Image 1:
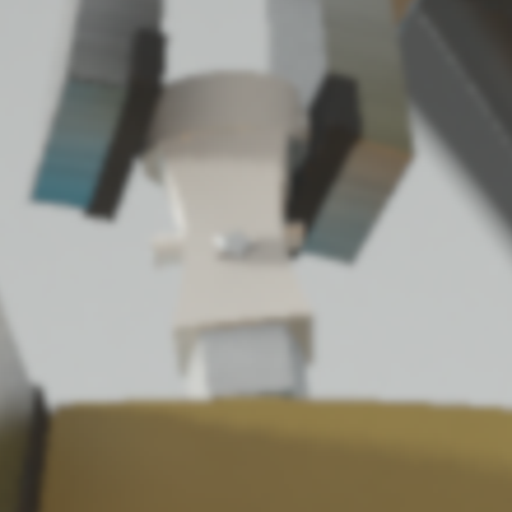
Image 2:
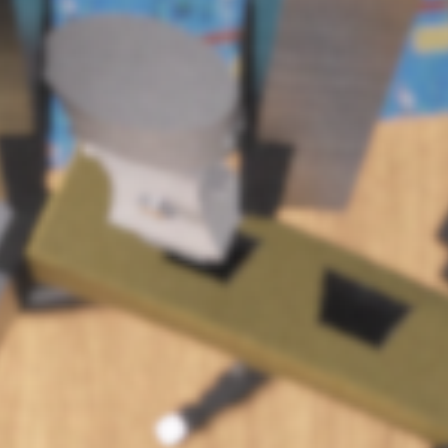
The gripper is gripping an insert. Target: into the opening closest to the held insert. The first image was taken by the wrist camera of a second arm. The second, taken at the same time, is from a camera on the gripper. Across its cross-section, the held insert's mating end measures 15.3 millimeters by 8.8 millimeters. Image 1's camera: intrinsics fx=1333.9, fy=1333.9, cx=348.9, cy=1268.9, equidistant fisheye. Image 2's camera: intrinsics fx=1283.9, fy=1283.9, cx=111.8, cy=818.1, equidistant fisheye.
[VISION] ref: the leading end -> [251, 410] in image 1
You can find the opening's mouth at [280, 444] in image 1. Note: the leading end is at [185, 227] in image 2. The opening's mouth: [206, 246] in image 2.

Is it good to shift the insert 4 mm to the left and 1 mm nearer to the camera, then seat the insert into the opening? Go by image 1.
No. That move goes the wrong way. Tilt the insert's rear end 8° to the right, pivoting on its leading end. Shift the insert 4 mm to the right and 1 mm nearer to the camera. Then push it straight in.
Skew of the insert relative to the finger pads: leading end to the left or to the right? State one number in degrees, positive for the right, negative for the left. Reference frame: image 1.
7
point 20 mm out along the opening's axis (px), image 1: [287, 320]
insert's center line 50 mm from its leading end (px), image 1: [223, 143]
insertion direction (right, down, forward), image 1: [-0.02, 1.00, 0.06]
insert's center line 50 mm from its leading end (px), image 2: [147, 102]
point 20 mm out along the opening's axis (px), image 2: [213, 214]
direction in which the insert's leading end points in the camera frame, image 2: [0.14, -0.15, 0.98]
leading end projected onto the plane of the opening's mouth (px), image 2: [184, 235]
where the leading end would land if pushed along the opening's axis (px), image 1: [249, 445]
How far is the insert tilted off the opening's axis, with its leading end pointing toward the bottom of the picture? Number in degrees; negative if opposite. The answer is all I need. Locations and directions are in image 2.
3
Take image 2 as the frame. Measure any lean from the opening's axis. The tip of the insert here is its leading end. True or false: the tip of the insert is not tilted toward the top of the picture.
True
